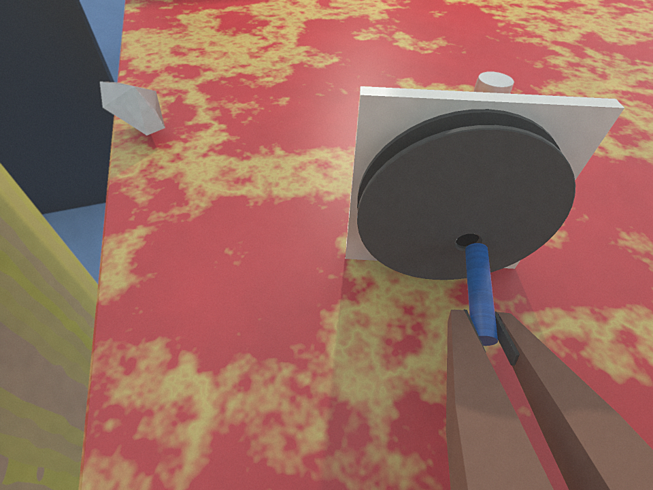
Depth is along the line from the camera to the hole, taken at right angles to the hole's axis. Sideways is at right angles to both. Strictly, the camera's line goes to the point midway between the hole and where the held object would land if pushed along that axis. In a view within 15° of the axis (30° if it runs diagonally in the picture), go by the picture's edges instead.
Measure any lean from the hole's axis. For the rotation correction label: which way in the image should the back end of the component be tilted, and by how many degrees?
Right, 8°
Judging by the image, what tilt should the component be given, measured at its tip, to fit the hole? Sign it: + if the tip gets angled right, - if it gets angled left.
-8°
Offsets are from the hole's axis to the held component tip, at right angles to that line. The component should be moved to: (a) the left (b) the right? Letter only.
a
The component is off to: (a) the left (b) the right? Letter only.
b
